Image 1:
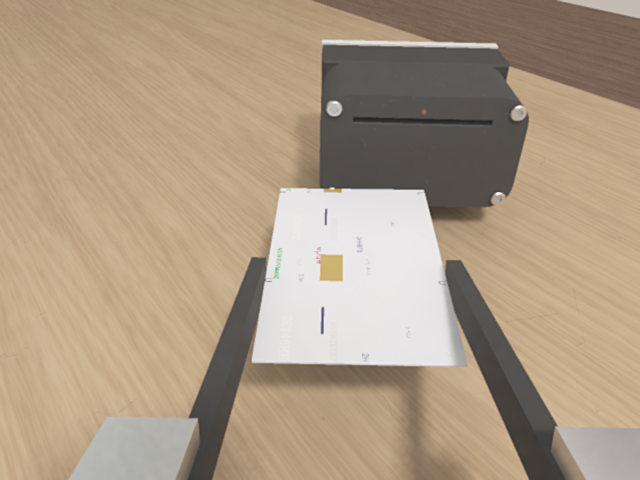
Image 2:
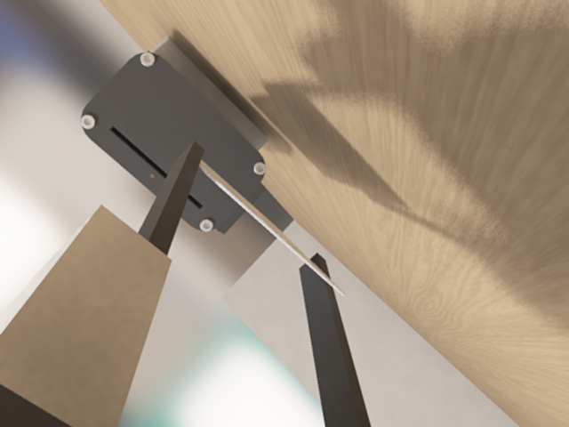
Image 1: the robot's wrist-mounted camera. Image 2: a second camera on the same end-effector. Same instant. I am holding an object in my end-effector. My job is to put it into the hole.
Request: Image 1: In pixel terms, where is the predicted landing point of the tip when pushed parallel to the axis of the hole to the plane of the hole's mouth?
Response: [350, 159]

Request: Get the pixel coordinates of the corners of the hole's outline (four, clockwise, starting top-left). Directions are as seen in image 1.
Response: [354, 117], [491, 121], [490, 125], [353, 122]

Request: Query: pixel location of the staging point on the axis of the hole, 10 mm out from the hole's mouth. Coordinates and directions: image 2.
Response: [158, 171]

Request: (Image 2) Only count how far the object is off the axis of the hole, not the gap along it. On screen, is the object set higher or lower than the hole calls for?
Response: lower

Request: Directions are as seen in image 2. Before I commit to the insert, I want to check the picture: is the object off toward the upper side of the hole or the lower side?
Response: It's off toward the lower side in the picture.

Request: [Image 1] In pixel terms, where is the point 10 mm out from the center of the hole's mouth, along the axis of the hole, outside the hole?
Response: [425, 132]

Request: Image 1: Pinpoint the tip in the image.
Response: [352, 190]

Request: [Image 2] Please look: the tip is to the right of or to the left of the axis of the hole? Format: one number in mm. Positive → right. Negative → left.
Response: +32

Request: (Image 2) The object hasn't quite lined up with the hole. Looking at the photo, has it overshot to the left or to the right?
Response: It has overshot to the right.

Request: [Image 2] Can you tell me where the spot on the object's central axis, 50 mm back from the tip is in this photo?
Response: [255, 212]

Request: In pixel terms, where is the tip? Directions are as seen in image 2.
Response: [233, 189]

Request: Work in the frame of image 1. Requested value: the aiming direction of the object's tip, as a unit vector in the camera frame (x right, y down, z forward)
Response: [0.03, -0.58, 0.81]

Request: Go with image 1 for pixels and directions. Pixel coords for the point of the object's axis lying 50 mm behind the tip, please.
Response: [355, 273]

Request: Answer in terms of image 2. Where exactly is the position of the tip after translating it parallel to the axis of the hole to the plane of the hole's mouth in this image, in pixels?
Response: [226, 182]

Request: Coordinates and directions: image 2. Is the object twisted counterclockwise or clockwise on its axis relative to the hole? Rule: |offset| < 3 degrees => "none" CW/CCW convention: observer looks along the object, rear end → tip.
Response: none

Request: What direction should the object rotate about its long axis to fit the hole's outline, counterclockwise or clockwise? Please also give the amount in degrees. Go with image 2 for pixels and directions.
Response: Clockwise, 1 degree

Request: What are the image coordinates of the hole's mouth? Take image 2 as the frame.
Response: [158, 169]

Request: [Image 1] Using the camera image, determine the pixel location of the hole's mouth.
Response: [422, 121]

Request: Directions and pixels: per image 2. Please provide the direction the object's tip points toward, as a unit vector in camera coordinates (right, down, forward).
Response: [-0.25, -0.20, 0.95]

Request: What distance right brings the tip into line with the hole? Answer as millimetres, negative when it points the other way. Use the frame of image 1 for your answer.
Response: +31
